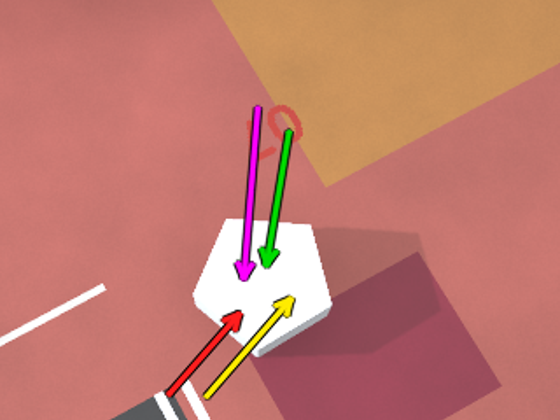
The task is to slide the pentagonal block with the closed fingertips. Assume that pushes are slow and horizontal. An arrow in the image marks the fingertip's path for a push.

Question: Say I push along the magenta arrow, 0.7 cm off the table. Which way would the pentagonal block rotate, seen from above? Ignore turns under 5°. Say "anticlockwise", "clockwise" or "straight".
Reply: anticlockwise
